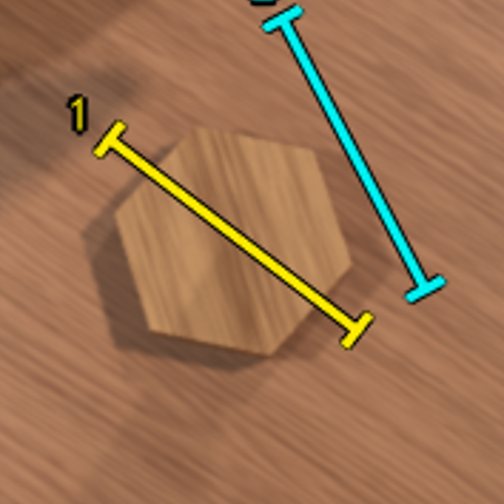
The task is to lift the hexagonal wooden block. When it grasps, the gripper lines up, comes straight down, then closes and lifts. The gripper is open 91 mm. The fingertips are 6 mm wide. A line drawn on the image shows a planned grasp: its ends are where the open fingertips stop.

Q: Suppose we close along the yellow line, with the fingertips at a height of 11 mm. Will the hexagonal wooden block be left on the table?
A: No.
